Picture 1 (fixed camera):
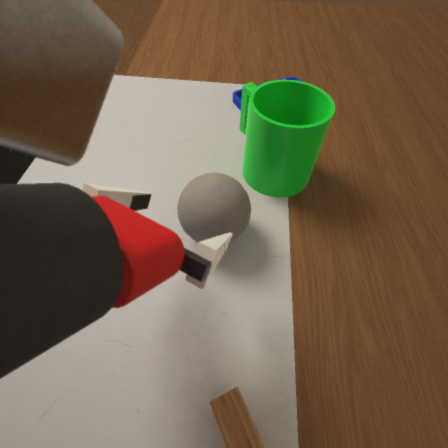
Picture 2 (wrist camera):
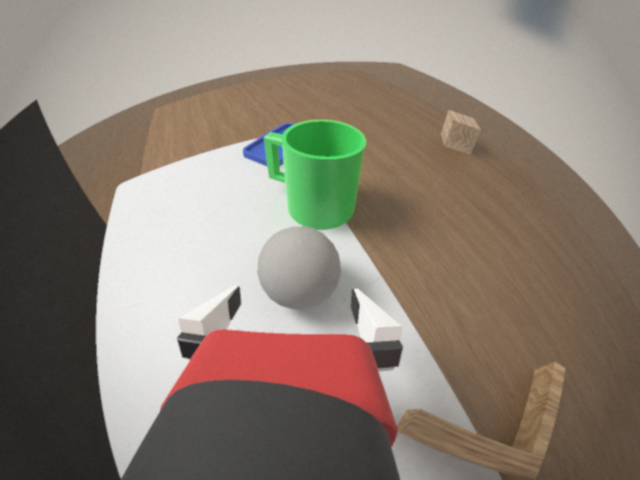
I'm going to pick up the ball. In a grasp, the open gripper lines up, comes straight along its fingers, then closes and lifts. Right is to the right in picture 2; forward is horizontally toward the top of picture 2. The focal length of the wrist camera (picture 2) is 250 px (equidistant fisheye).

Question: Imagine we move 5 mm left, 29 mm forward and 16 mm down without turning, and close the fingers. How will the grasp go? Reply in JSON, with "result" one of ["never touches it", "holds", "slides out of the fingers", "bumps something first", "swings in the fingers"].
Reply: {"result": "slides out of the fingers"}
